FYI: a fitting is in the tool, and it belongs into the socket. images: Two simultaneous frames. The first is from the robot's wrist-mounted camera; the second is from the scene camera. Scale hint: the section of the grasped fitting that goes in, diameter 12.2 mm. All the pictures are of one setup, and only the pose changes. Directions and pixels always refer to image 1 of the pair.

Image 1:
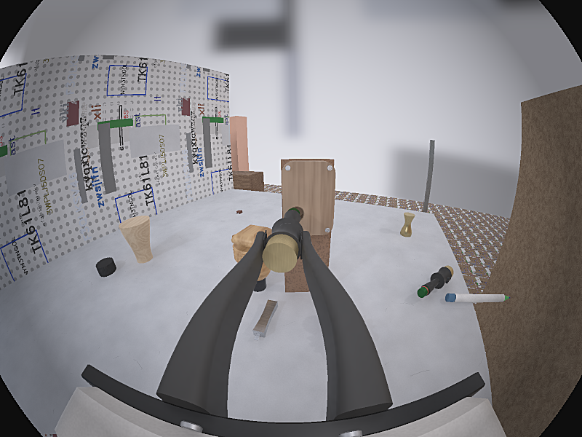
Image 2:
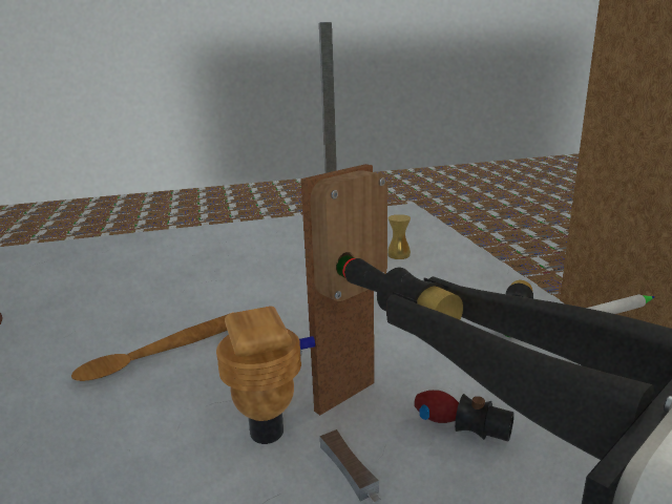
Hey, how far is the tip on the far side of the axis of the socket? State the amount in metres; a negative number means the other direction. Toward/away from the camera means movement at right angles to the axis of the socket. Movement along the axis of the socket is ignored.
-0.0010

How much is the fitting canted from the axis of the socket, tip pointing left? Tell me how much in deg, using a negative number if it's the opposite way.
-7

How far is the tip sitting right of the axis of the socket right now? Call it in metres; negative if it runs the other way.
-0.0029

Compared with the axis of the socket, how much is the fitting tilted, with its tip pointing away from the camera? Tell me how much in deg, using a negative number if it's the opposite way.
+1

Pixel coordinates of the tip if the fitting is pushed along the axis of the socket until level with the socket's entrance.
(293, 213)

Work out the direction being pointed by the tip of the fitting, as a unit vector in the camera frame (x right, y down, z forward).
[0.11, -0.34, 0.93]

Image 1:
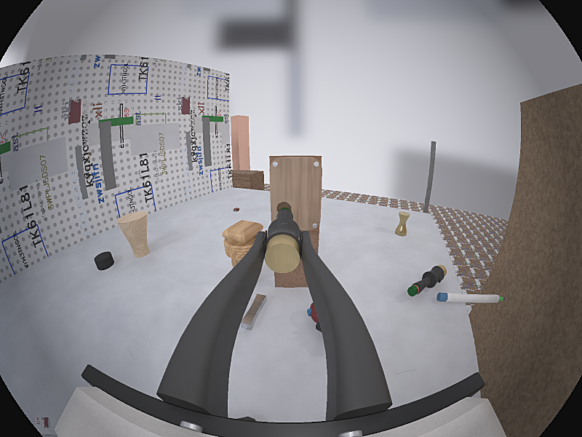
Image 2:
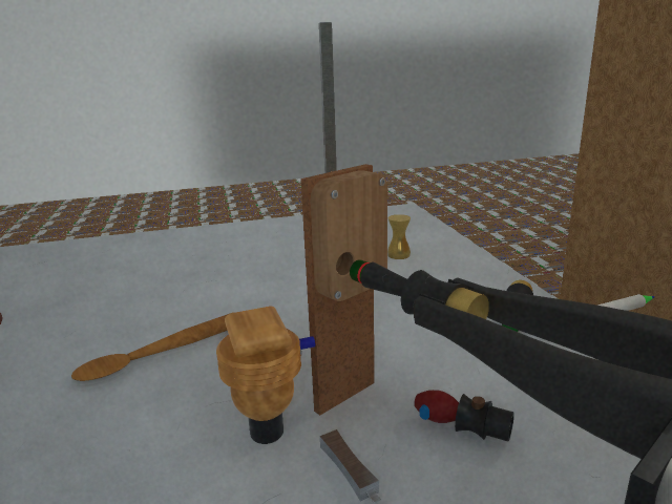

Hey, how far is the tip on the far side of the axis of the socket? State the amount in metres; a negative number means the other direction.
+0.0014

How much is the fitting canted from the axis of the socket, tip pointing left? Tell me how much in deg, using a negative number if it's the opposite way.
+1

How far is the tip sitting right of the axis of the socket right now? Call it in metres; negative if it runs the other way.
+0.0015

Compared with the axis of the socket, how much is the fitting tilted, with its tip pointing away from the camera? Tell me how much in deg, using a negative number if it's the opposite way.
0

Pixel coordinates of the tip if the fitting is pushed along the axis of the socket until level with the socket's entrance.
(285, 210)

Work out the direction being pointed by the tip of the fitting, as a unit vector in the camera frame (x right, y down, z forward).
[0.00, -0.35, 0.94]

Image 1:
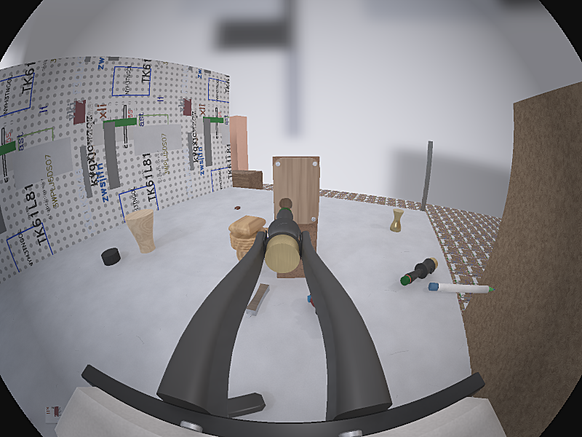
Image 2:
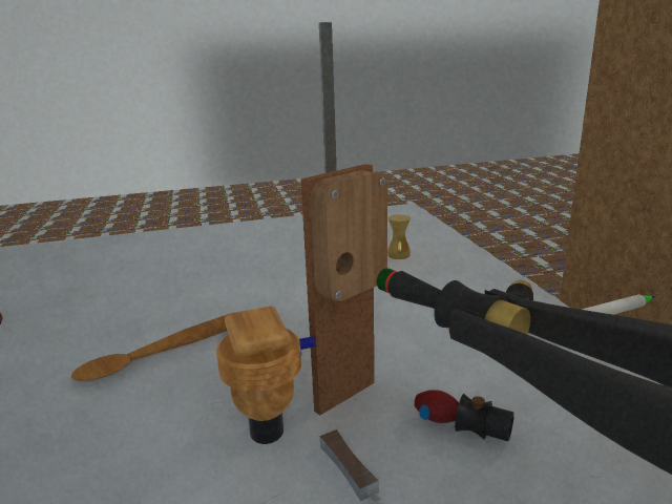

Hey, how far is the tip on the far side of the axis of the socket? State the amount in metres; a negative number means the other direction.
-0.0002

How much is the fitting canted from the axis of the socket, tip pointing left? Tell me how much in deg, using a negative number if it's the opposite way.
0

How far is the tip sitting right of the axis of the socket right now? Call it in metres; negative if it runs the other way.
0.0000

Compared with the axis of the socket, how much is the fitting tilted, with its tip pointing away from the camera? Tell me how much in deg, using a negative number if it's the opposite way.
0

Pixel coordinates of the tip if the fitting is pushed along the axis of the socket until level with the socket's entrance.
(285, 204)

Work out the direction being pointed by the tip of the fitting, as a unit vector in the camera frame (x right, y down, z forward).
[0.00, -0.35, 0.94]

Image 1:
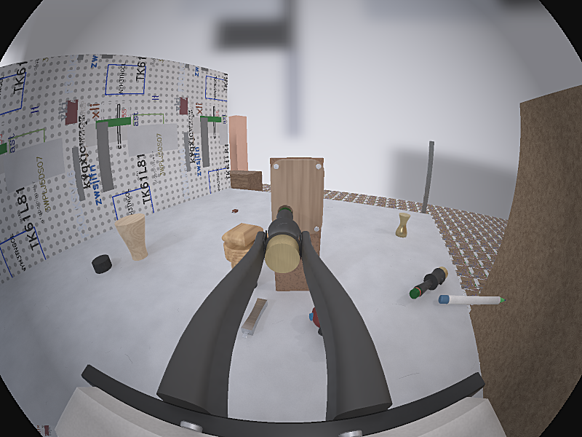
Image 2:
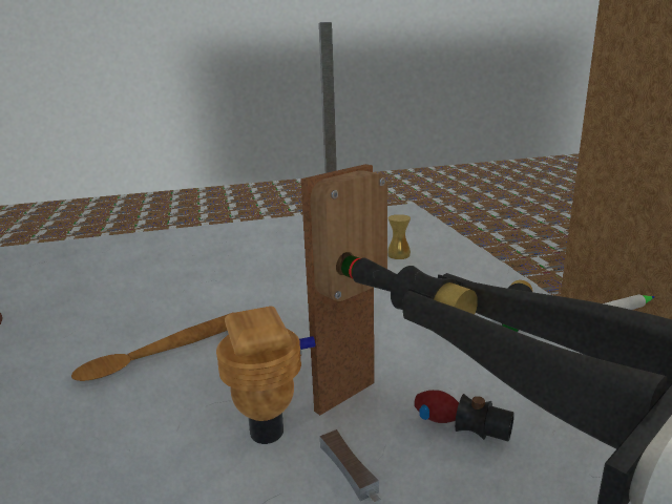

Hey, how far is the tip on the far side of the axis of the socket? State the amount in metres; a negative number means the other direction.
0.0000

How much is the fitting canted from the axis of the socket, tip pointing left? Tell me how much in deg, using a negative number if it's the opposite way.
0

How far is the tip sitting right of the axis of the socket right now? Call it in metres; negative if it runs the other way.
0.0000

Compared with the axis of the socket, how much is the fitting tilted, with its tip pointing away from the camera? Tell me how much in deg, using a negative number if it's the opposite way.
0

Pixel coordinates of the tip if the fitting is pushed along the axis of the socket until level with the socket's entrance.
(285, 212)

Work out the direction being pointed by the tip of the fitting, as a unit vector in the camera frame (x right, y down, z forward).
[0.00, -0.35, 0.94]

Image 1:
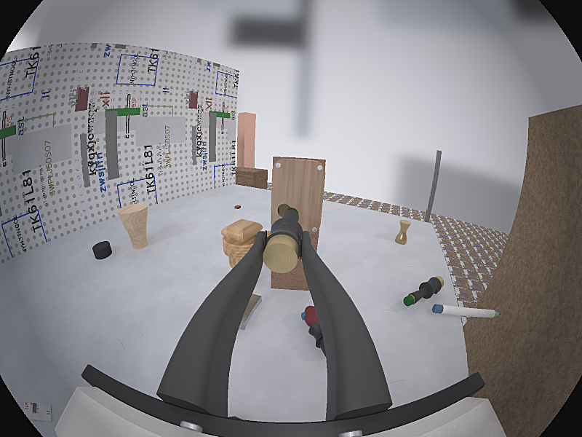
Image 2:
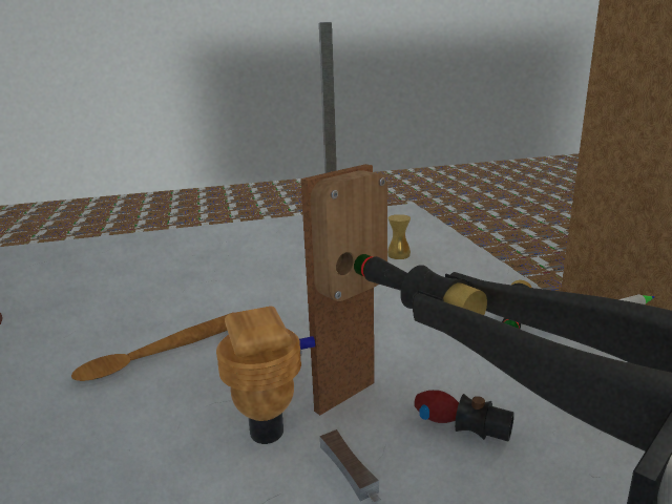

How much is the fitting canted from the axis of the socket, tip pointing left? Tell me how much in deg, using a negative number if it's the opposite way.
-3

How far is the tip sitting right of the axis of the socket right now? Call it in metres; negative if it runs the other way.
+0.0068

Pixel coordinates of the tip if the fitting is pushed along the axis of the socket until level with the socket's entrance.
(291, 211)

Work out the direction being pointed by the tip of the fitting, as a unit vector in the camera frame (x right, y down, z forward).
[0.09, -0.34, 0.93]

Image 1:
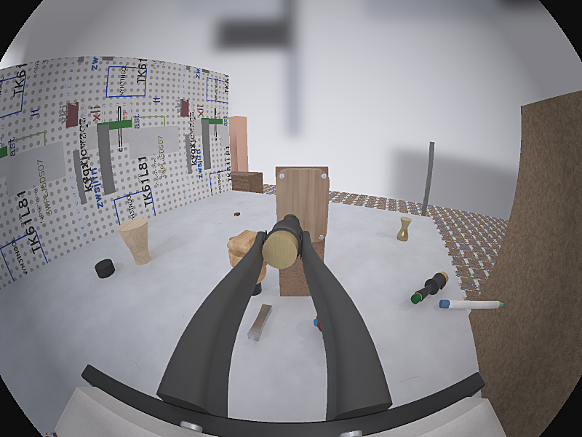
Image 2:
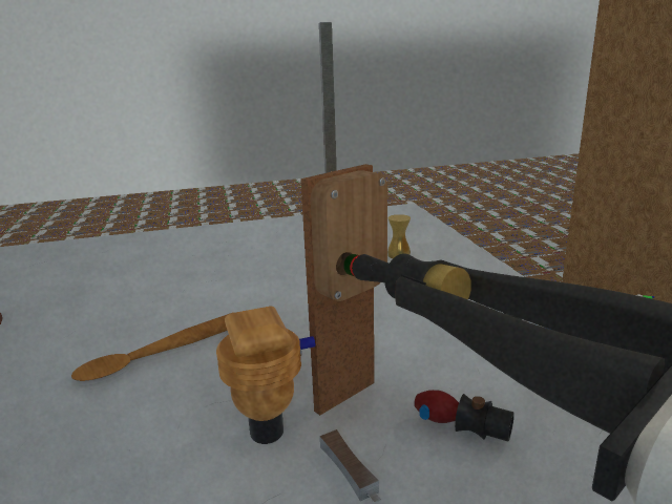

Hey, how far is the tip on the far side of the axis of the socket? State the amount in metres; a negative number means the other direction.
-0.0001

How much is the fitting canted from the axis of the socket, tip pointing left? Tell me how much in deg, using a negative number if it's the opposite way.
-6

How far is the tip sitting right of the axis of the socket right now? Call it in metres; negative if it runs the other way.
+0.0020

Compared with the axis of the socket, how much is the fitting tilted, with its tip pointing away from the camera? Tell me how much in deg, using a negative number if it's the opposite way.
+9

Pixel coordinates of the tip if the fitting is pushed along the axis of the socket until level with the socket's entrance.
(292, 221)

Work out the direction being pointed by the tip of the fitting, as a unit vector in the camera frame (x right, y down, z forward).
[0.10, -0.20, 0.97]
